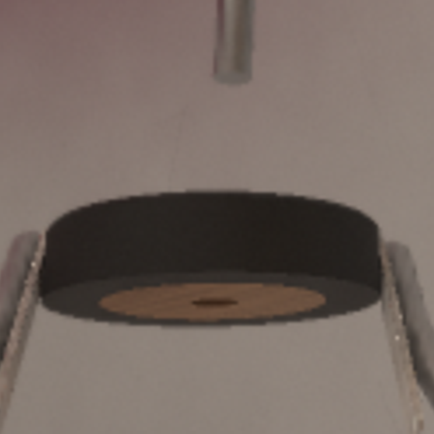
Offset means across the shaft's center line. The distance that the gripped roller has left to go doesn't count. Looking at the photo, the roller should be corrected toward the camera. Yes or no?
No
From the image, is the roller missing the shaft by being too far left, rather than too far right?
Yes
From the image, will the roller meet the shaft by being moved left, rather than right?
No
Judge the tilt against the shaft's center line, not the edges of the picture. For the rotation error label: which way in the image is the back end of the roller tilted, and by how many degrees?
Right, 1.7°
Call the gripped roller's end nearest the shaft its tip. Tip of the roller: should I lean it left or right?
Right.
